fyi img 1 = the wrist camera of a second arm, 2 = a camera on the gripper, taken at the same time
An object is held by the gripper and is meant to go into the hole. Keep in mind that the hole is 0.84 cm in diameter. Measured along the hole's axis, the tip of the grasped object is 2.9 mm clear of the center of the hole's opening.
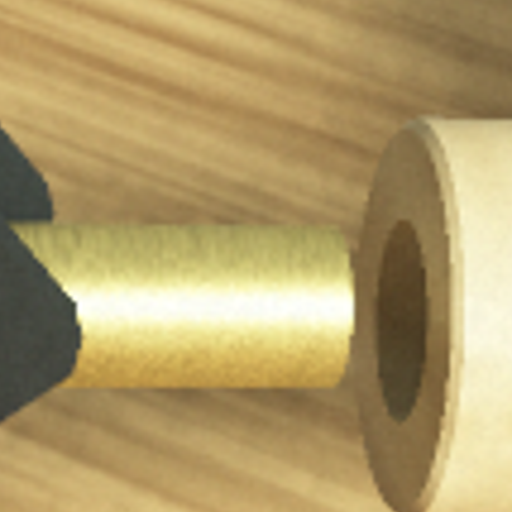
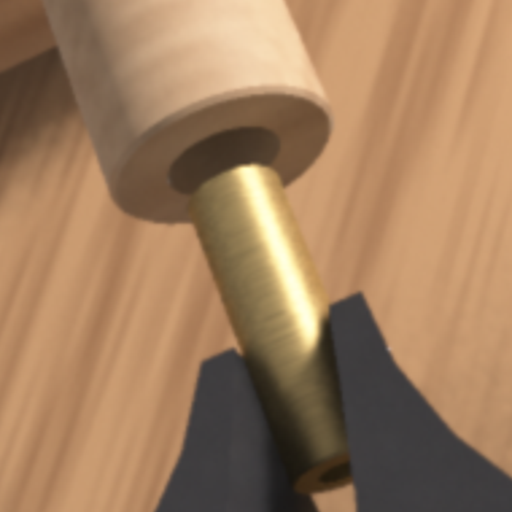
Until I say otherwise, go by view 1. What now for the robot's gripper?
It's lined up and straight, so guide it straight in.
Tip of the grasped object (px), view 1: (332, 306)
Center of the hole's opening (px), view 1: (400, 320)
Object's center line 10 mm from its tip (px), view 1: (91, 305)
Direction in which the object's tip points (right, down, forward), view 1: [1.00, 0.00, 0.08]
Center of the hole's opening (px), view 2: (224, 161)
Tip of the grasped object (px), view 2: (233, 194)
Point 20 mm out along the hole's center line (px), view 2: (324, 417)
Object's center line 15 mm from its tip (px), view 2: (309, 387)
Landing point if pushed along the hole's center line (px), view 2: (219, 159)
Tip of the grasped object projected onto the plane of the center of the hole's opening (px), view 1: (402, 307)

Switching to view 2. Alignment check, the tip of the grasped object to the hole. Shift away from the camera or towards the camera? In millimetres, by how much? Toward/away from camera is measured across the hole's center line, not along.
0.5 mm away

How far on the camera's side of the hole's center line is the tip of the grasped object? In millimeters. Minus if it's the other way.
+0.5
